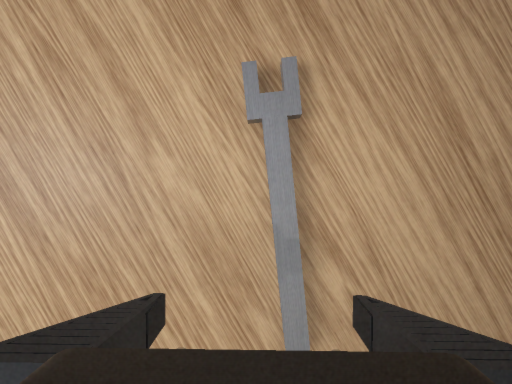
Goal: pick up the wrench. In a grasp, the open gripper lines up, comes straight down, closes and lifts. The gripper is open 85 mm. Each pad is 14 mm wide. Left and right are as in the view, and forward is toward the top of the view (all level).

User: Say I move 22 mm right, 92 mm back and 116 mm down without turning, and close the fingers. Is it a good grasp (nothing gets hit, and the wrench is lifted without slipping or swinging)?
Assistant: No
